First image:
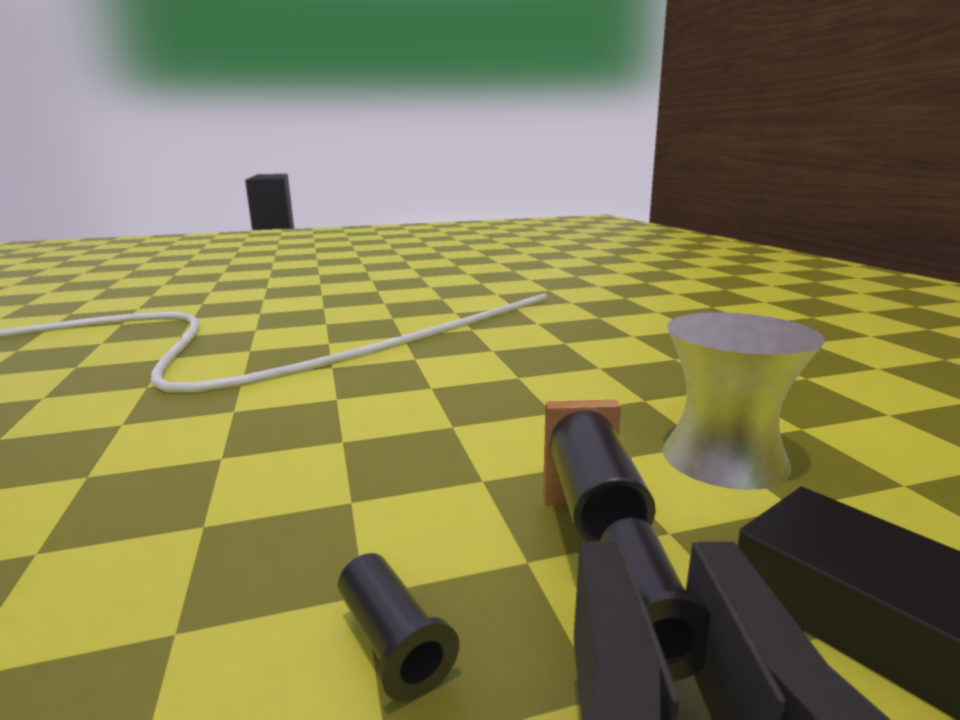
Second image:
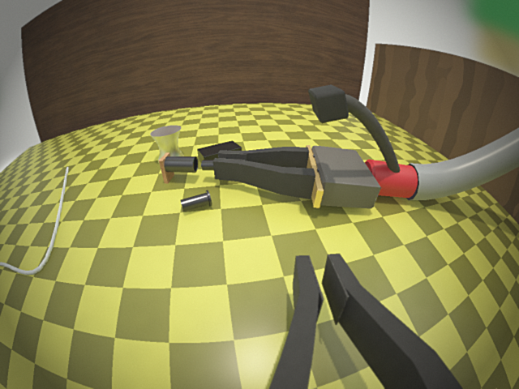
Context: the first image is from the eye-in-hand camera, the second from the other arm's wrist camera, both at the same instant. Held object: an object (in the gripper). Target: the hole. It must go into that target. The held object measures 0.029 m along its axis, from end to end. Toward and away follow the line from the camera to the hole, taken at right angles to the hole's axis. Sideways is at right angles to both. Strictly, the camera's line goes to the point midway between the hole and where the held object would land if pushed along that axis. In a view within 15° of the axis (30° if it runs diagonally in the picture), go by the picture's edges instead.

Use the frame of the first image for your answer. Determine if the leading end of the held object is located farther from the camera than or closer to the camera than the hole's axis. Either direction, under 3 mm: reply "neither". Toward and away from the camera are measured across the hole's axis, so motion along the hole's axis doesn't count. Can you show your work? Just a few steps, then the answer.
The first image: tip at [629, 543], hole at [614, 515]
The second image: tip at [203, 165], hole at [195, 164]
Let g be the gap along the axis, d the offset away from the first image's camera, and s the offset to the right in the first image
s ≈ 0.4 mm
In the first image it looks 6.6 mm out along the axis: 0.6 g + 0.8 d = 6.6
In the second image it looks 8.9 mm out along the axis: 0.94 g + 0.28 d + 0.21 s = 8.9
Solving: g = 8.9 mm, d = 1.6 mm
=> neither
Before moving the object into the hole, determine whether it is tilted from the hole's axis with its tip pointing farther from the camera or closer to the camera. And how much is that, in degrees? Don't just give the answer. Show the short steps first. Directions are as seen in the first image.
If it were straight, the object would be seen about 40° from end-on
It's seen about 35° from end-on
Its tail end leans 40 - 35 = 5° closer to the camera, so its tip points farther from the camera
=> Farther, 5°
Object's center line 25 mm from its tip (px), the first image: [662, 622]
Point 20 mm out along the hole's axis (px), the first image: [639, 572]
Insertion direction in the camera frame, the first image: [-0.03, -0.33, 0.94]
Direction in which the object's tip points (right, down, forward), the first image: [0.01, -0.27, 0.96]
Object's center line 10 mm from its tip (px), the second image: [211, 165]
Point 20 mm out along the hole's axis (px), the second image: [211, 165]
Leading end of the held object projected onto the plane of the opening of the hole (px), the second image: [196, 165]
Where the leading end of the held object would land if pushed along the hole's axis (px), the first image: [618, 519]
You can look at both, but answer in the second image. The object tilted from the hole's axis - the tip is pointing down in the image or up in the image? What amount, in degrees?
Down, 2°
